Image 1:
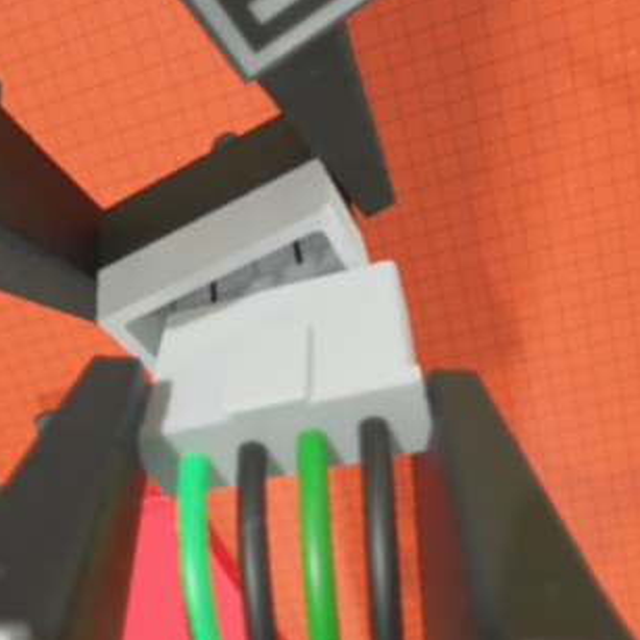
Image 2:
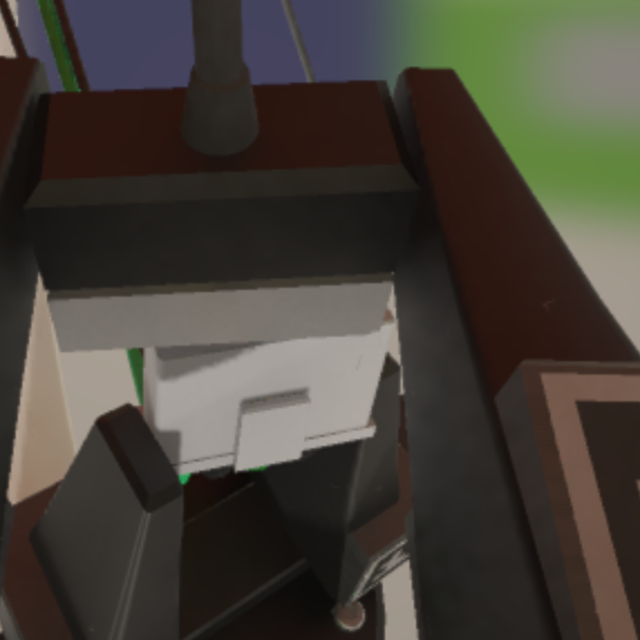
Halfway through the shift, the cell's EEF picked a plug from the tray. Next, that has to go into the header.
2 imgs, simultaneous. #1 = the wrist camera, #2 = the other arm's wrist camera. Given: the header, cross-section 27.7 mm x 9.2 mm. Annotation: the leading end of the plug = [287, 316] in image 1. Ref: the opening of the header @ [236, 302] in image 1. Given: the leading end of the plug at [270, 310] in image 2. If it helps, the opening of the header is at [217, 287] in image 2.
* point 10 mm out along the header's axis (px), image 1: [243, 361]
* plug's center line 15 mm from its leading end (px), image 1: [283, 403]
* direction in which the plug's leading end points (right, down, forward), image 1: [0.02, -0.69, 0.72]
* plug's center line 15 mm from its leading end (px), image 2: [258, 397]
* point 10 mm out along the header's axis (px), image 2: [216, 336]
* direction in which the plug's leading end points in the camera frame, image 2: [0.07, -0.83, -0.56]
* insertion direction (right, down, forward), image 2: [0.01, -0.70, -0.71]
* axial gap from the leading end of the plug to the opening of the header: 5.8 mm
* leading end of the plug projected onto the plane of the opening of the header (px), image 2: [273, 281]
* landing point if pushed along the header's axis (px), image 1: [281, 283]
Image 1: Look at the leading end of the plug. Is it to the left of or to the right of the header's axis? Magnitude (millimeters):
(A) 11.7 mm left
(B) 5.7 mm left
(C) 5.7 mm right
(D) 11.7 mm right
C
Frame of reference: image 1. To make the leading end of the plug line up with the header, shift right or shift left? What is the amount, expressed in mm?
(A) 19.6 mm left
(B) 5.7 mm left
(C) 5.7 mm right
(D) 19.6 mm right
B
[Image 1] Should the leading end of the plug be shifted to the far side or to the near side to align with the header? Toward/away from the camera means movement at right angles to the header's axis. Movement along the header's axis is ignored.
far side
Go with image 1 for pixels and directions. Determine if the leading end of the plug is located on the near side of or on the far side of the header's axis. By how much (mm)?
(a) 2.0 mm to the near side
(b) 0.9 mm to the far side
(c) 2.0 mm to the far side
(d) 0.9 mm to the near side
a
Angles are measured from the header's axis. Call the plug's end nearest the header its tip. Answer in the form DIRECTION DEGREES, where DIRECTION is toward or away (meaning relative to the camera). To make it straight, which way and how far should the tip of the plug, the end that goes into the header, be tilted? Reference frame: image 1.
toward 9
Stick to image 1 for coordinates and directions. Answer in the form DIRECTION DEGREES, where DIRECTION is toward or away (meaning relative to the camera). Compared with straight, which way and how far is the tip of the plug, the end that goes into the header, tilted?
away 9
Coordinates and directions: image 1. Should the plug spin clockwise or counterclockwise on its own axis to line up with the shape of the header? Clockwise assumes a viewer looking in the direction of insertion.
counterclockwise
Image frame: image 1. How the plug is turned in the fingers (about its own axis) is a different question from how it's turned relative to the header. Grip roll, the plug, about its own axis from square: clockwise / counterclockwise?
counterclockwise
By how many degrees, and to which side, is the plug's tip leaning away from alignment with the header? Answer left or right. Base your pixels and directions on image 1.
8 degrees, right
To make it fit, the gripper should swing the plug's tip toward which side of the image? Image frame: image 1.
Left
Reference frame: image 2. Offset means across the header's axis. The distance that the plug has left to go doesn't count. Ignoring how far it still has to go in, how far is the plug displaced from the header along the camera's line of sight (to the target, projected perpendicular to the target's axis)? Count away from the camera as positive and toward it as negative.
+1.2 mm
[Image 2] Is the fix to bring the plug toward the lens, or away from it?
Toward the lens, 1.2 mm.
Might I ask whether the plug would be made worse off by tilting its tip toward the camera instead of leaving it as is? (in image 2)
No
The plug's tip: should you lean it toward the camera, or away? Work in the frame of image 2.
toward
